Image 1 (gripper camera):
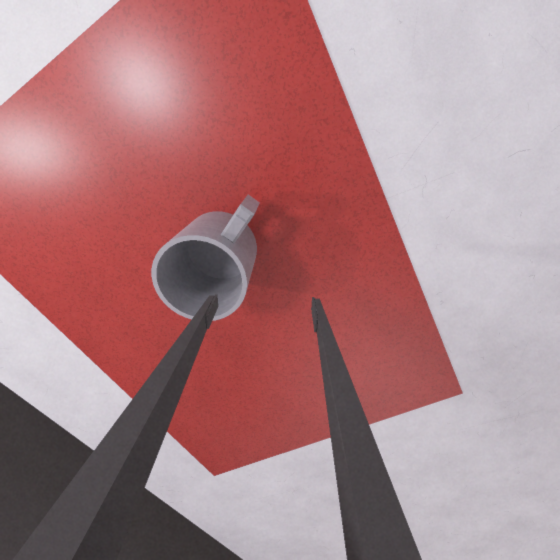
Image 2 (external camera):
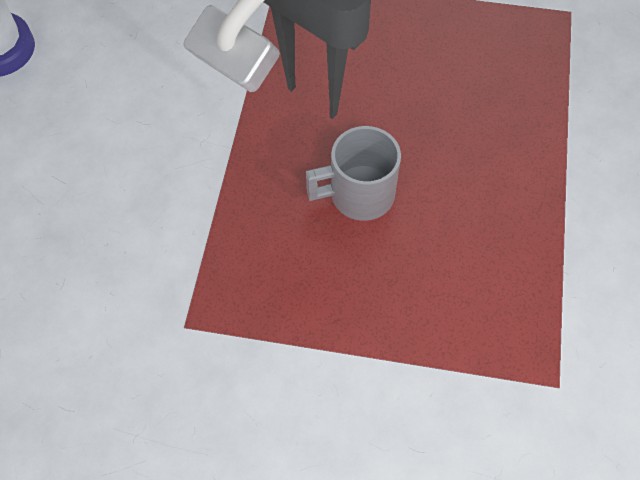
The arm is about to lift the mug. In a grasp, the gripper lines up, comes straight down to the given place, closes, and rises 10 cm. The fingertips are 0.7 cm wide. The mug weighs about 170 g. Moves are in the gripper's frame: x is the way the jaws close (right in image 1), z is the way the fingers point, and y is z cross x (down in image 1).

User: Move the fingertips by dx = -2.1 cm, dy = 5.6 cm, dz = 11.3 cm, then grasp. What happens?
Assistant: A finger hits the mug on the way in.
